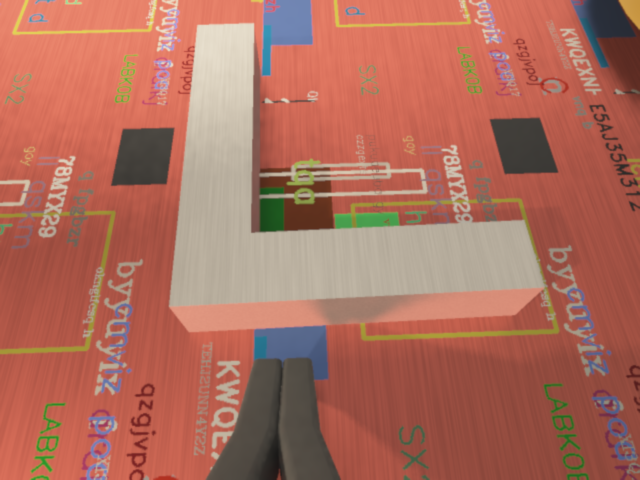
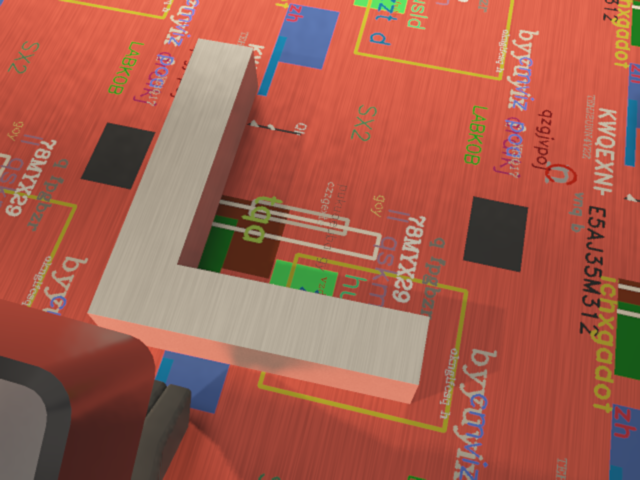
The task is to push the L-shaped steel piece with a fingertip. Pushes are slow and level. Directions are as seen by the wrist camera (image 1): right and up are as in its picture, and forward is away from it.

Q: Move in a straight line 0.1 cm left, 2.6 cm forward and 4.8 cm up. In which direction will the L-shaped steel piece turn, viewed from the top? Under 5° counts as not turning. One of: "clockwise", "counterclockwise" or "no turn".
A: no turn
